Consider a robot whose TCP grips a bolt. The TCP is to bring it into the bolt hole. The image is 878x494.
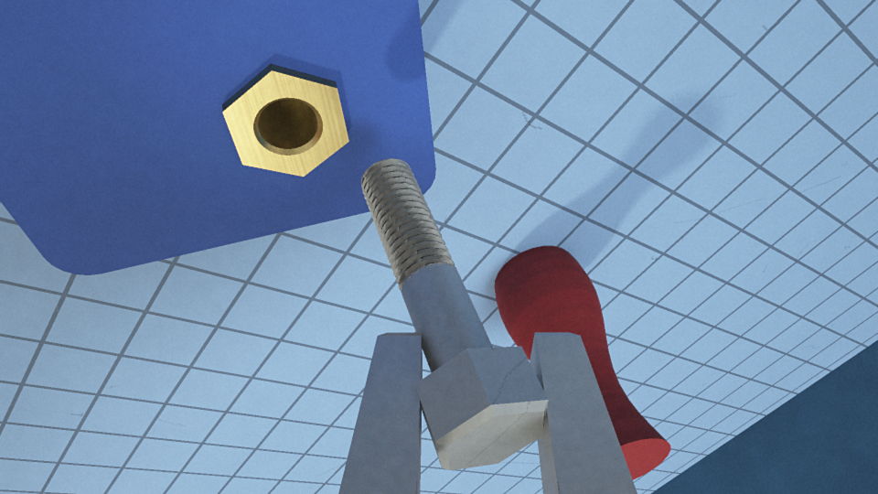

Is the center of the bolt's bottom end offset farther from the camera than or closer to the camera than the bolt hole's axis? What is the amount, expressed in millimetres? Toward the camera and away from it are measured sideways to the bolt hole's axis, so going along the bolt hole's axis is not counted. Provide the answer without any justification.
farther, 4.1 mm
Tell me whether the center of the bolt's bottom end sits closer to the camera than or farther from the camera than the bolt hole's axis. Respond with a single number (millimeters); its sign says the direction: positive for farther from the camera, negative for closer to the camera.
4.1
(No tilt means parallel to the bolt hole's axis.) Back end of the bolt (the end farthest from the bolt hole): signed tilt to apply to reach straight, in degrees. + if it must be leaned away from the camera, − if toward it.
-4°
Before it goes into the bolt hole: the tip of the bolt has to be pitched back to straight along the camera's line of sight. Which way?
Away from the lens
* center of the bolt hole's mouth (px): (288, 127)
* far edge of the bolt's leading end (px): (388, 196)
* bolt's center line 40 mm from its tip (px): (484, 413)
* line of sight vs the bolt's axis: 44°
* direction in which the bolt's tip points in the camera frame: [-0.32, -0.71, 0.63]
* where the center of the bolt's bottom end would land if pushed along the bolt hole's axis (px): (371, 132)
